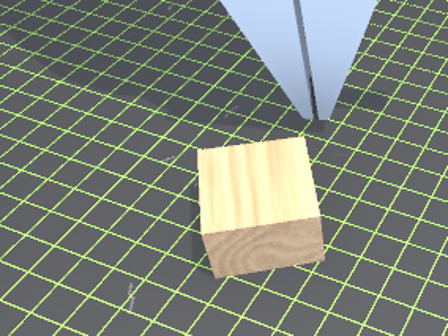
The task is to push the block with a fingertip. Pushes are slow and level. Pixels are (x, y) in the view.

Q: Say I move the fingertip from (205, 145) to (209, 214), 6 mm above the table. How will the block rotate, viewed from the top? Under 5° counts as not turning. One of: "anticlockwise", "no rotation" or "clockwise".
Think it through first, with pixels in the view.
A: In the view, it goes mostly down.
The center of mass is at (261, 205). Projected to the push's height, it's at (262, 213).
The push's line passes left of the center of mass.
Pushing down, left of the center of mass, turns it counterclockwise.
Answer: anticlockwise
